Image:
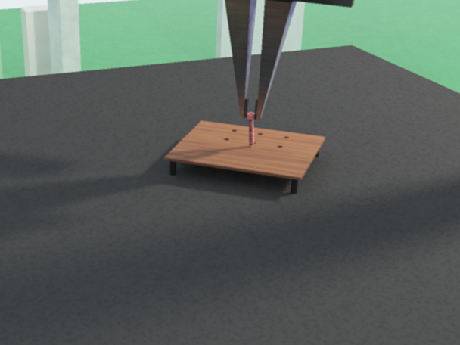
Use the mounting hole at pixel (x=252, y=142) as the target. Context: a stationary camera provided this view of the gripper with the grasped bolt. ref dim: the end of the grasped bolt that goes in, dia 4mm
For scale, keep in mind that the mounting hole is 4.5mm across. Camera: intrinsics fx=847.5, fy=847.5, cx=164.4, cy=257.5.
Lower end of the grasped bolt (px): (251, 144)
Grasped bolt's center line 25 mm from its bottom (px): (251, 114)
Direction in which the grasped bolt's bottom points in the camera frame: [0.06, 0.89, 0.45]
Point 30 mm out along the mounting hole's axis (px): (255, 106)
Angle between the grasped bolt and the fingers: 6°
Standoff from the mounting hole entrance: 1.2 mm
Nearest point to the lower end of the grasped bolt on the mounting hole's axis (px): (253, 141)
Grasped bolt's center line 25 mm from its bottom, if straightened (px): (253, 114)
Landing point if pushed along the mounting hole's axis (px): (251, 146)
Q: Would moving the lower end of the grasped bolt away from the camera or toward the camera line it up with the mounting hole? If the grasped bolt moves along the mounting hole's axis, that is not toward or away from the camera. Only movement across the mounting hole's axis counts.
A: Away
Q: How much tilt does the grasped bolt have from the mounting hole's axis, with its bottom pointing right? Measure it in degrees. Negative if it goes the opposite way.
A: 4
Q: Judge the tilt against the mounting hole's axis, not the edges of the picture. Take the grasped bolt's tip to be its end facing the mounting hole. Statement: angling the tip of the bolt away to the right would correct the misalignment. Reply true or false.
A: false
